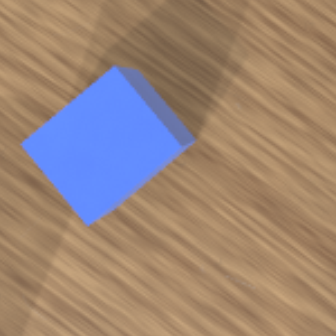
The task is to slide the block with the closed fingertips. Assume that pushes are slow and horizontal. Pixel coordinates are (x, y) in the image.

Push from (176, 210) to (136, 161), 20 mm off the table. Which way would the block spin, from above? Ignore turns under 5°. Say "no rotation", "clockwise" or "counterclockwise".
no rotation
